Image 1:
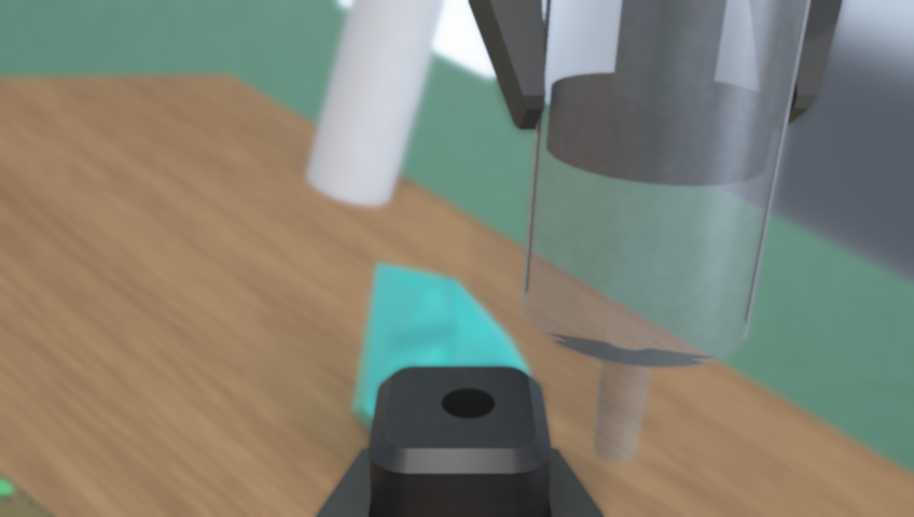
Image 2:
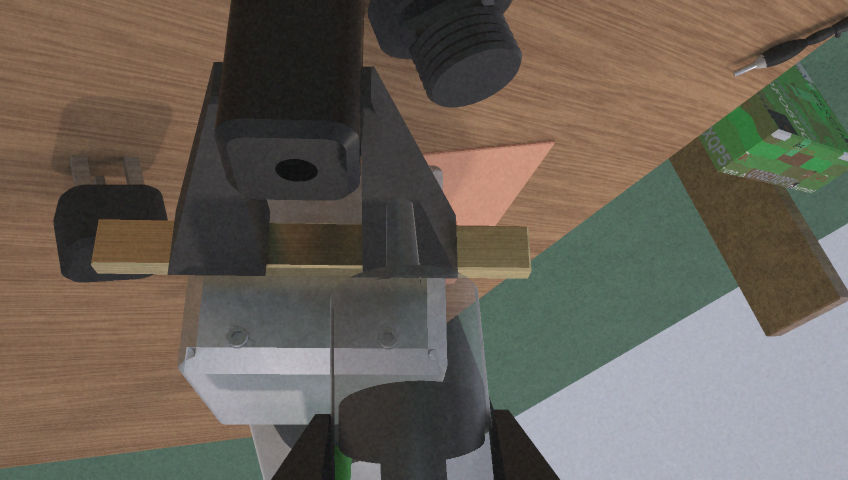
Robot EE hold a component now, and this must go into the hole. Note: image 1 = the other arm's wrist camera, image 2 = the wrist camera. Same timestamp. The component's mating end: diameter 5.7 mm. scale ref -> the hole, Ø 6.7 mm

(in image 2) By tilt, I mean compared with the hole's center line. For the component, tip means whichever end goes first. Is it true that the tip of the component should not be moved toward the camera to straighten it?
No
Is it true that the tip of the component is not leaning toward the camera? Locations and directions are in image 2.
Yes
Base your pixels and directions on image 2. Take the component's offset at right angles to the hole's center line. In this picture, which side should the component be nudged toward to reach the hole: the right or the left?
It should be nudged toward the left.
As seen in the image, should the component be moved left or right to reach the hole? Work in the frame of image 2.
Left
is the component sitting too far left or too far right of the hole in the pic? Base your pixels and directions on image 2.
too far right
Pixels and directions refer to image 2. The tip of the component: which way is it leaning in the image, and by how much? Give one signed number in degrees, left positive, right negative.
2°
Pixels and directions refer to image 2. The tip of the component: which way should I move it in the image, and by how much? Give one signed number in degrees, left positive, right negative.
-2°
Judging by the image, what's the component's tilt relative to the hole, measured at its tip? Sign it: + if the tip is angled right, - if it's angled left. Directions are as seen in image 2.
-2°
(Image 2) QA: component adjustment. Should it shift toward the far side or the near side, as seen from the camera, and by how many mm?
Near side, 10 mm
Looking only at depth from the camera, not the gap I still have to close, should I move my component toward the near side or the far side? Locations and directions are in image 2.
Toward the near side.
